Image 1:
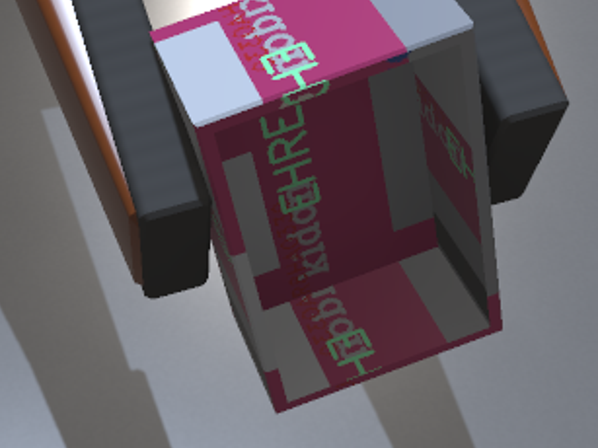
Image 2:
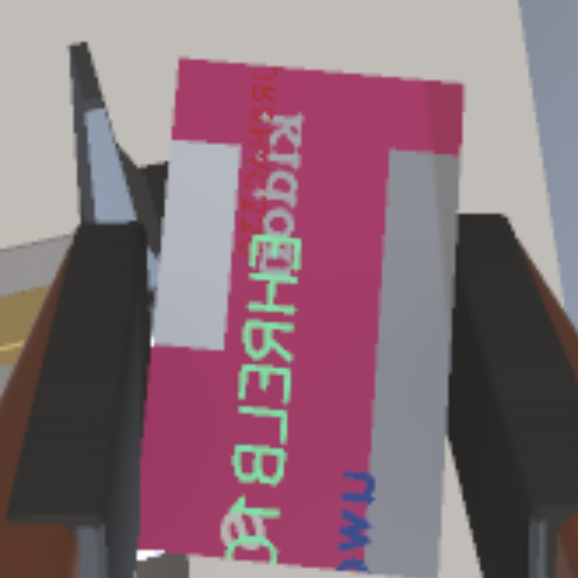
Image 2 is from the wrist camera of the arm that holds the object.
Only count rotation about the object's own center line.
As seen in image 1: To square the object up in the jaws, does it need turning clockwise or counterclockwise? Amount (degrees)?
6 degrees clockwise
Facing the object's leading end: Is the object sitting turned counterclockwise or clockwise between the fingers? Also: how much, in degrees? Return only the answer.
6 degrees counterclockwise
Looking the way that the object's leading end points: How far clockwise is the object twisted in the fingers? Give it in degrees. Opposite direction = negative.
6
